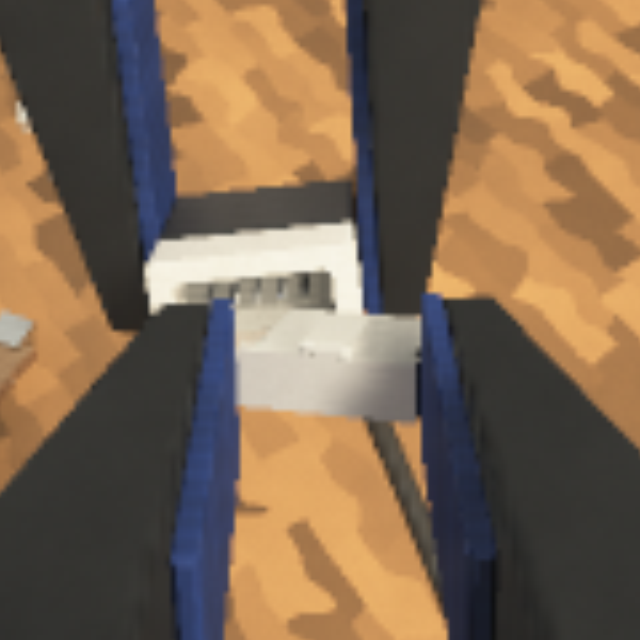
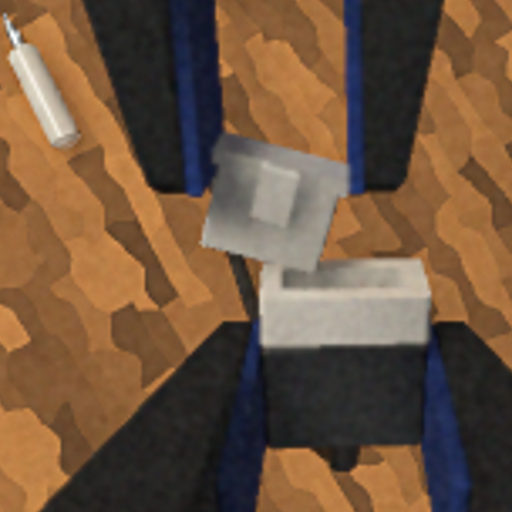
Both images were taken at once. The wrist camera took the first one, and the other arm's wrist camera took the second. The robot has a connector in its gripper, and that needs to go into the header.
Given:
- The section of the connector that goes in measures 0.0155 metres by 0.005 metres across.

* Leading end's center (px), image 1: (364, 336)
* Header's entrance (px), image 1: (255, 303)
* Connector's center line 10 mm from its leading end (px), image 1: (337, 370)
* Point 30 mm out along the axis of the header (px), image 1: (227, 444)
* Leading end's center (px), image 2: (260, 251)
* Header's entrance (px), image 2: (343, 278)
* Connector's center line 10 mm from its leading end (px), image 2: (277, 186)
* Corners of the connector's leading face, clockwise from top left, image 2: (207, 227), (318, 256), (315, 276), (199, 246)
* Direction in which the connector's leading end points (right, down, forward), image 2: [-0.26, 0.84, 0.47]
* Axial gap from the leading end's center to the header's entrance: 2 mm
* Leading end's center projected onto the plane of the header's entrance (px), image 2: (261, 266)
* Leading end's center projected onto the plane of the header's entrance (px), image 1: (364, 327)
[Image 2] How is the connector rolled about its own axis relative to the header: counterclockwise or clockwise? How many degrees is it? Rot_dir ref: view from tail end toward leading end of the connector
Clockwise, 5 degrees
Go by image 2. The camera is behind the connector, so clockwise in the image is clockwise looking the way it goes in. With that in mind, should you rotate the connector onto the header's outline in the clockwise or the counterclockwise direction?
Rotate it in the counterclockwise direction.
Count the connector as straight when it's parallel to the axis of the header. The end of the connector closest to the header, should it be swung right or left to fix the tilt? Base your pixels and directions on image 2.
It should be swung right.
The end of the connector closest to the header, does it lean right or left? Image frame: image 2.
It leans left.
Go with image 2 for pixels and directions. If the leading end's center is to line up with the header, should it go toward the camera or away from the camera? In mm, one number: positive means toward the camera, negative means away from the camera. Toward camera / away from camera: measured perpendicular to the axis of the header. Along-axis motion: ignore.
4
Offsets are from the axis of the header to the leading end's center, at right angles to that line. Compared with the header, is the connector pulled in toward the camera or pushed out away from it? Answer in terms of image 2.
Pushed out
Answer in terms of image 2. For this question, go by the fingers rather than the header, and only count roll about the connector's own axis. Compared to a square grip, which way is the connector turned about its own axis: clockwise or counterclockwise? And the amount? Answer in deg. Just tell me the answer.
Clockwise, 1 degree
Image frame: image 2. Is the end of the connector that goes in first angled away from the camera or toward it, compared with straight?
away
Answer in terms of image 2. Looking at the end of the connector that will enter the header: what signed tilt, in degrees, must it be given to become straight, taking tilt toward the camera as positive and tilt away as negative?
6°
